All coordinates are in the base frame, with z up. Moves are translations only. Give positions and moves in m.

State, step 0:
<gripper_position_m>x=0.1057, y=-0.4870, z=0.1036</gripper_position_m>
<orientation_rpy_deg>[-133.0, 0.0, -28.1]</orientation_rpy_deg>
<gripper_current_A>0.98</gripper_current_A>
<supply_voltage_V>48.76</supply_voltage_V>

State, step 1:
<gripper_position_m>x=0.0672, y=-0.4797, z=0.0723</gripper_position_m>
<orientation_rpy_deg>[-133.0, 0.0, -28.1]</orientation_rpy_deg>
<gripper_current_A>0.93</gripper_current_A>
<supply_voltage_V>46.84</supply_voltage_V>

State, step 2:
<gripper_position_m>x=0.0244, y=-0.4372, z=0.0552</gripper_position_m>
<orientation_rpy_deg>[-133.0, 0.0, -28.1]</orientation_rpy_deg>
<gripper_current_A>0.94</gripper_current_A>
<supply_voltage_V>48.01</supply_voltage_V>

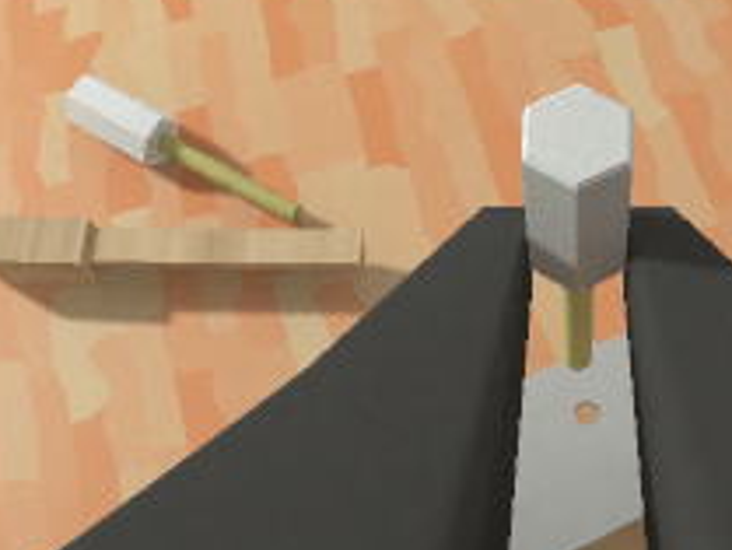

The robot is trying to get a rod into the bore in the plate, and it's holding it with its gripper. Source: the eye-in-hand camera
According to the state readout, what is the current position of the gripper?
x=0.0244, y=-0.4372, z=0.0552
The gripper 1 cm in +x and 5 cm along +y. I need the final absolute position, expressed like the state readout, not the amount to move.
x=0.0344, y=-0.3872, z=0.0552
